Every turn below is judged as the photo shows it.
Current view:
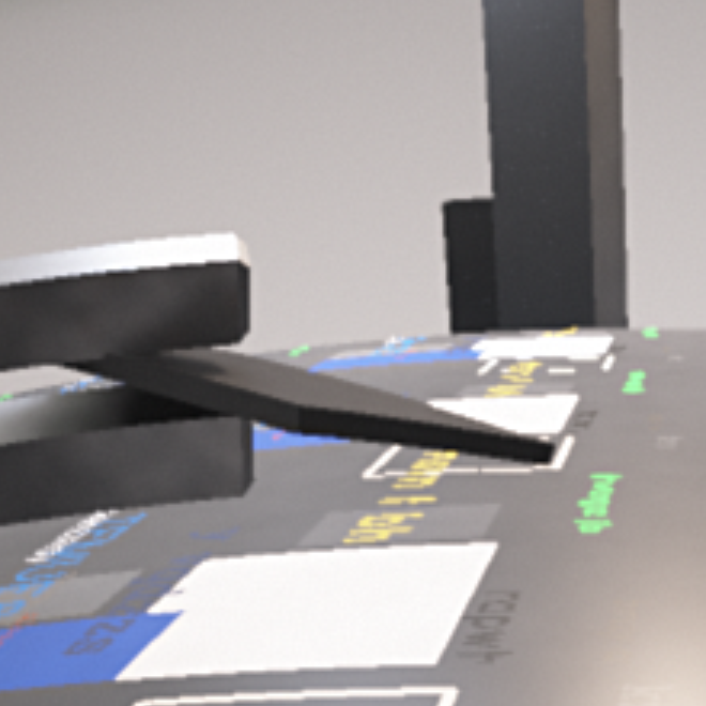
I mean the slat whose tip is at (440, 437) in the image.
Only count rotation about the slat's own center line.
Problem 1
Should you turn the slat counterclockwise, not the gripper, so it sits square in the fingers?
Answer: Yes
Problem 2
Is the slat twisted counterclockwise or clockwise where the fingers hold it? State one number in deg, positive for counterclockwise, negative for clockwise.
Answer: -18
